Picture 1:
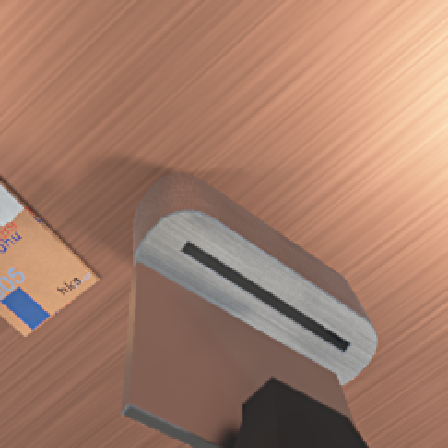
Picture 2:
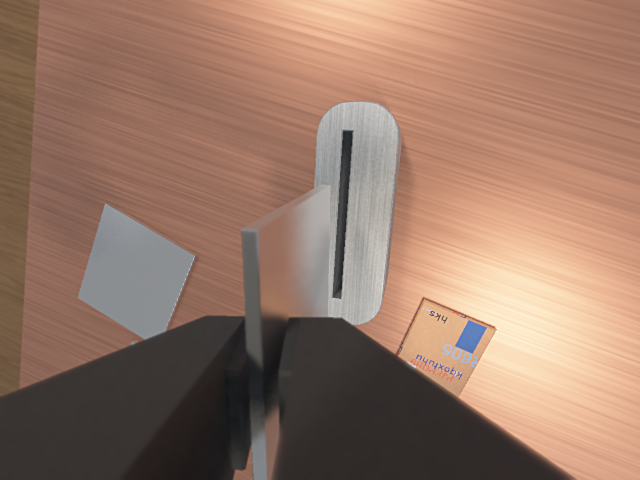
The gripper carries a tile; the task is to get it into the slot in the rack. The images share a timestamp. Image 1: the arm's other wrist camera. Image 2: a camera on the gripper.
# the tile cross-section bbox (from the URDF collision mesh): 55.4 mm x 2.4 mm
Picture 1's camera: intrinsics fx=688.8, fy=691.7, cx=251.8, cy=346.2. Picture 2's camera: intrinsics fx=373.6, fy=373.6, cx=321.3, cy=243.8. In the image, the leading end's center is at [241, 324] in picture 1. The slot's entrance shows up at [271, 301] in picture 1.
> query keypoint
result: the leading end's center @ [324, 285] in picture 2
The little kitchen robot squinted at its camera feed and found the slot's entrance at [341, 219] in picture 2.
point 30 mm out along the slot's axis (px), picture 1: [293, 363]
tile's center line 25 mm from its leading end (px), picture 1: [253, 389]
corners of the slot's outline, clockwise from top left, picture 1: [188, 241], [351, 344], [344, 352], [180, 251]
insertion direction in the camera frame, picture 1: [-0.15, -0.53, 0.83]
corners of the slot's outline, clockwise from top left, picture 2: [342, 130], [352, 131], [340, 299], [332, 298]
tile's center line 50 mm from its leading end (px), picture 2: [256, 407]
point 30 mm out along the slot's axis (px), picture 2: [320, 240]
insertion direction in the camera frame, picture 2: [0.23, -0.24, 0.94]
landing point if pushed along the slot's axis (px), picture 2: [340, 260]
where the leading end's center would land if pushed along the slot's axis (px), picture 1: [228, 276]
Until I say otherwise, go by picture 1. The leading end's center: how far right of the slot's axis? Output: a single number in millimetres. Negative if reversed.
-9
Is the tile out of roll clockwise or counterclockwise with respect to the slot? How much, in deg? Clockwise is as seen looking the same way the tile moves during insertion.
counterclockwise, 2°
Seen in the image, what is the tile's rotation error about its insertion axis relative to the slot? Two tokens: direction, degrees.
anticlockwise 2
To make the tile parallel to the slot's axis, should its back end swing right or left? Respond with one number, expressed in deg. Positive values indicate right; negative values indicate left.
+2
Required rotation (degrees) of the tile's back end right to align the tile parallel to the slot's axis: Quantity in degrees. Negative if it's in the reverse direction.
+2
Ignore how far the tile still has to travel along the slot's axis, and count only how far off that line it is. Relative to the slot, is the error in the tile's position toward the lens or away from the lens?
Toward the lens
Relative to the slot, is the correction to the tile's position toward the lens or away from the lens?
Away from the lens
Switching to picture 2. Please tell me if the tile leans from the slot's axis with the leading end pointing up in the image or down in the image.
up
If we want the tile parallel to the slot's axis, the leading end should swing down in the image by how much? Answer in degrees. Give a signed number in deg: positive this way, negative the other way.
+2
